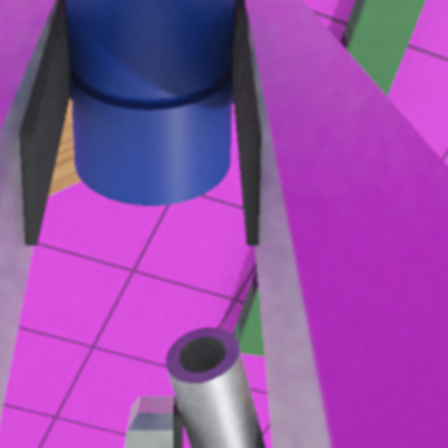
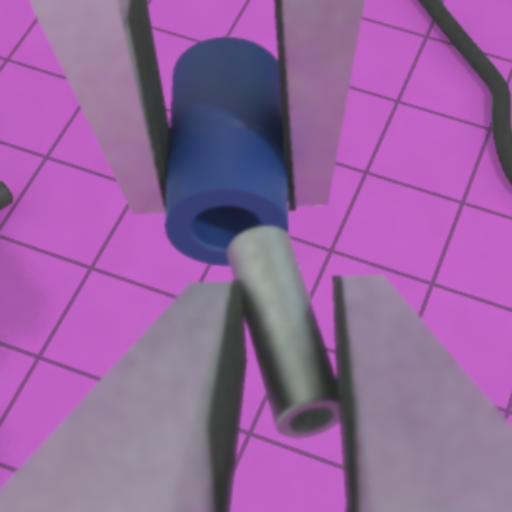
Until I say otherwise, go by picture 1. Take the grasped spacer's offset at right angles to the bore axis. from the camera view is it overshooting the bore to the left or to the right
to the right
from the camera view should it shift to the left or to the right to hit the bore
to the left
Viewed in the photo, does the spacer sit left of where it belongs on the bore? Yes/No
No
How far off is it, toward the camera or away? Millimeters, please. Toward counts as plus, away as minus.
+16.6 mm
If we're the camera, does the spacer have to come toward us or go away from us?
away from us
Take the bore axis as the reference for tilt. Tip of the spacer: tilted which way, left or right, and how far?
13° to the left
